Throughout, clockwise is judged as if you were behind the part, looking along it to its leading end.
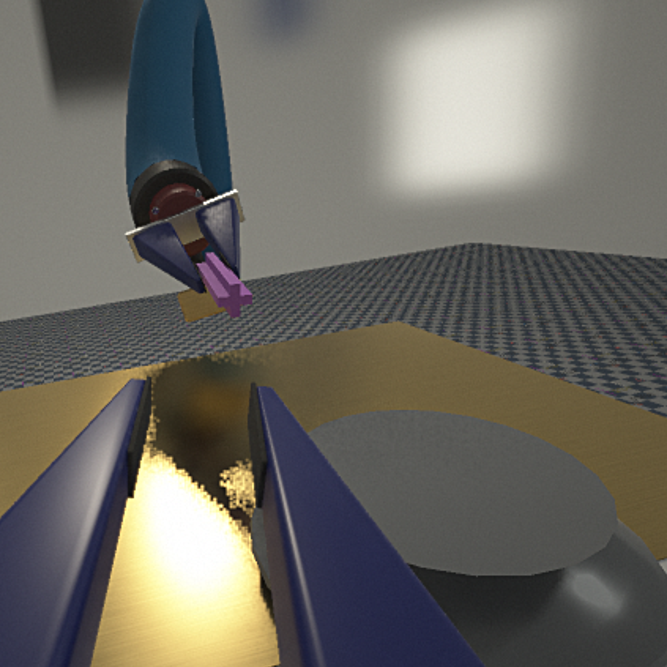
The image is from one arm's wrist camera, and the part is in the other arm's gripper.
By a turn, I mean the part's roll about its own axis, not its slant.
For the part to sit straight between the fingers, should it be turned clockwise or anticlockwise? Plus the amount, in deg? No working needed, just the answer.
Clockwise, 16 deg
